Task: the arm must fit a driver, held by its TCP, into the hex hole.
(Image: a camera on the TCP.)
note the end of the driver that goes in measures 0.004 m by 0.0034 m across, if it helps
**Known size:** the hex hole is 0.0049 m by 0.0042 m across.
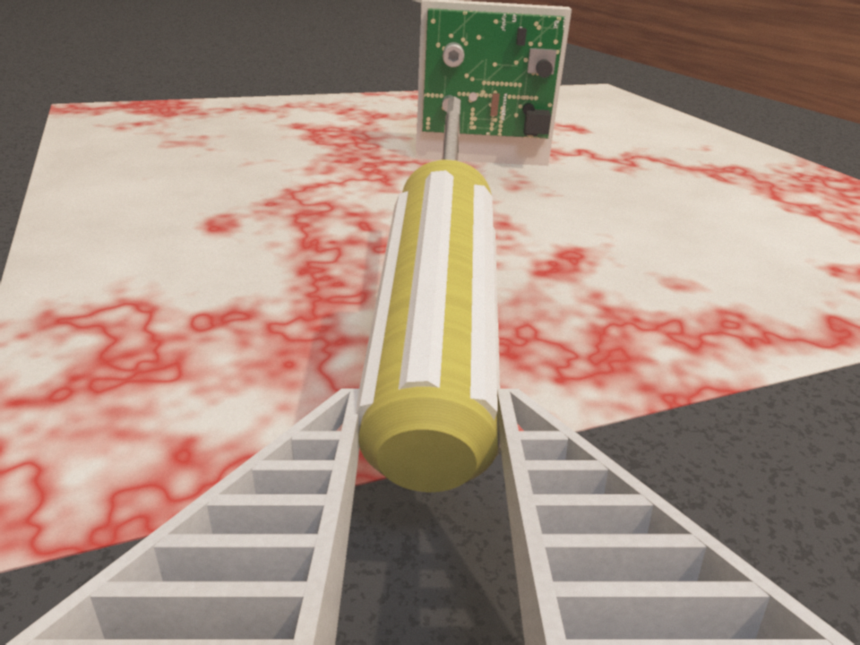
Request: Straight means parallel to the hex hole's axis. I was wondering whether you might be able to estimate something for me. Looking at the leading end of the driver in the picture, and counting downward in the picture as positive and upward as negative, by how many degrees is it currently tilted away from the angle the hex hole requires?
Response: -9°

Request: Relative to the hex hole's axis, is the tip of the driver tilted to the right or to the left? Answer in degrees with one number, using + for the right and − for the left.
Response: +2

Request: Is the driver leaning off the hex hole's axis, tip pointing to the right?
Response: Yes

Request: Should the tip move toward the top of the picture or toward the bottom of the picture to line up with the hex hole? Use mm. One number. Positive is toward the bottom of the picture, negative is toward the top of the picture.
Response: +2.2

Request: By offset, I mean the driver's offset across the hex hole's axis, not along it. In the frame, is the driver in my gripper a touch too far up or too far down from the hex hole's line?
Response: up
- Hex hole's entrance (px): [453, 56]
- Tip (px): [454, 103]
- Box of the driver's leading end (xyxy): [448, 96, 460, 109]
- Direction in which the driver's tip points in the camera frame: [0.06, -0.65, 0.76]

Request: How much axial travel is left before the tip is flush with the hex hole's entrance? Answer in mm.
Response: Can't tell exactly when looking along the axis: probably 76 to 105 mm. A side view would help.
